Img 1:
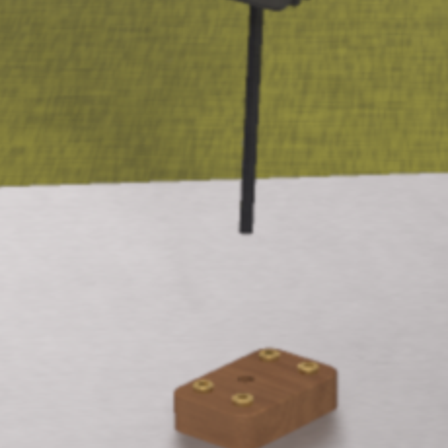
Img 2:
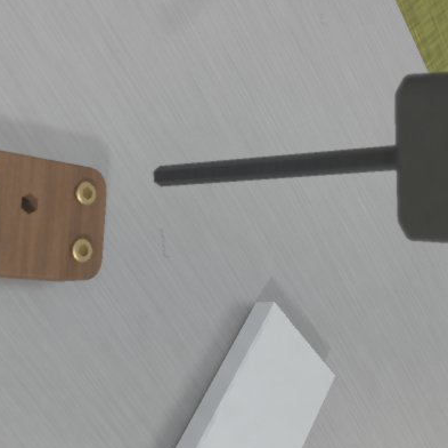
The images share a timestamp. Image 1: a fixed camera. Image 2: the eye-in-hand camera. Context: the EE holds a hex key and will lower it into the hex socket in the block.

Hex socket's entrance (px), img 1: (246, 379)
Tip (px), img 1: (245, 232)
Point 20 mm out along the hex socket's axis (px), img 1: (245, 286)
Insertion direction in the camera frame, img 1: [-0.01, 0.93, 0.36]
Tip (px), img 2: (159, 176)
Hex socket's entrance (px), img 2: (29, 203)
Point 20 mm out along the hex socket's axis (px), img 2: (103, 193)
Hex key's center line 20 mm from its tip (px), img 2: (255, 168)
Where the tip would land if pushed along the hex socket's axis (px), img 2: (45, 192)
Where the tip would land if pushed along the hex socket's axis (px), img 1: (246, 371)
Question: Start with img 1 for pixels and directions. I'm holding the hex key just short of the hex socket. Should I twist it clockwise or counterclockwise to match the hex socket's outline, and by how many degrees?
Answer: Clockwise, 12 degrees.
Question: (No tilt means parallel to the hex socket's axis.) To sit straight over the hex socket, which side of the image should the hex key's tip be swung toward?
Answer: Right
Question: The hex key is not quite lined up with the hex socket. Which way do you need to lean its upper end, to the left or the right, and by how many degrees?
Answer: To the left, 3°
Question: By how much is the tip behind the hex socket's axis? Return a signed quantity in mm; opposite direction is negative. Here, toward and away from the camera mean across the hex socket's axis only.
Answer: 4
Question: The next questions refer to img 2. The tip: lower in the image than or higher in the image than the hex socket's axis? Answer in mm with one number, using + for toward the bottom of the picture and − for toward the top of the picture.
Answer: -1
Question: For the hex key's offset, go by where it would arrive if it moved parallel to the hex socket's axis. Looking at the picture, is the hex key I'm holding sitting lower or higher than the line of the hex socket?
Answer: higher
